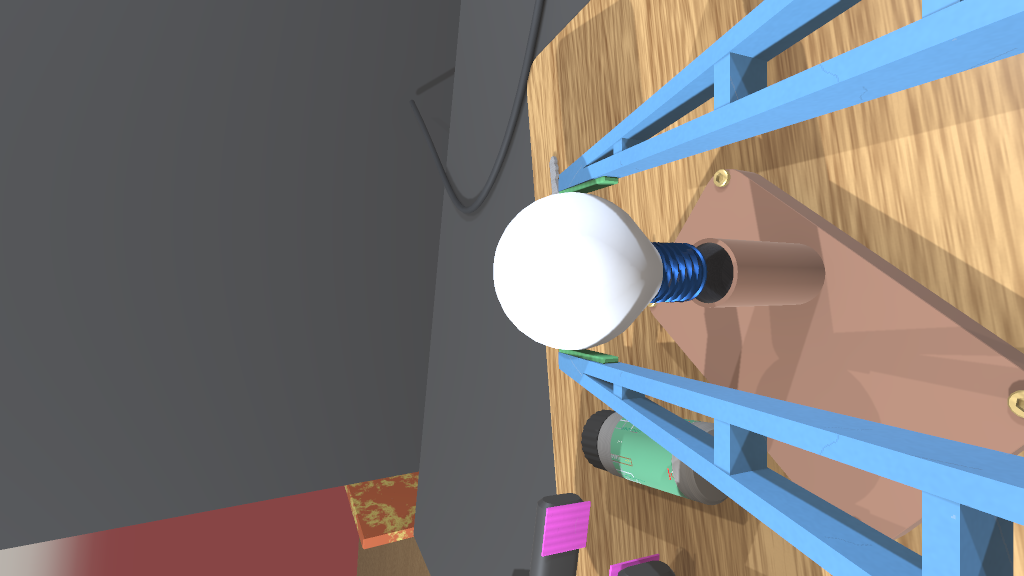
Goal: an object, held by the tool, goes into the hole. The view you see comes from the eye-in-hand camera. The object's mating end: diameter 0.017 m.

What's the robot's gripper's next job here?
It's lined up and straight, so slide it straight in.
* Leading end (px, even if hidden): (685, 272)
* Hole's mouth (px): (707, 272)
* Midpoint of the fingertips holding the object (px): (565, 271)
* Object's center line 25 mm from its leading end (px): (616, 271)
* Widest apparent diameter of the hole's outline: 61 px
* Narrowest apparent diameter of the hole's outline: 49 px
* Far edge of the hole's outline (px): (684, 272)
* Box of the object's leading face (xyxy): [665, 245, 707, 299]
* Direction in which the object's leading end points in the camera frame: [0.87, 0.00, 0.49]
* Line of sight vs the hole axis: 40.6 deg
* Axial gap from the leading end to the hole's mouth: 10 mm
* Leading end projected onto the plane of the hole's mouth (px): (708, 273)
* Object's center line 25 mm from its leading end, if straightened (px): (616, 271)
